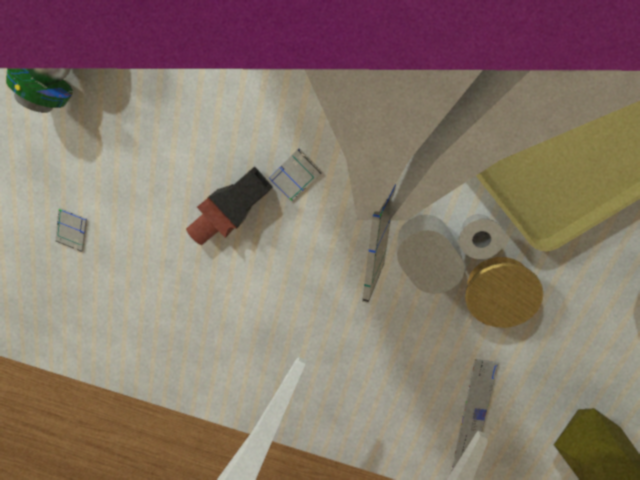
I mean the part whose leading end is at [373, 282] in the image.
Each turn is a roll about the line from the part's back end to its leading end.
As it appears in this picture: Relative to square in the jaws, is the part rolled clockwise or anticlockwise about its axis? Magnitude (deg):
19° clockwise

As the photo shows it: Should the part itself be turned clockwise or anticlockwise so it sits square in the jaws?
Anticlockwise

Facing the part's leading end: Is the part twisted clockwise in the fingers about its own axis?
No
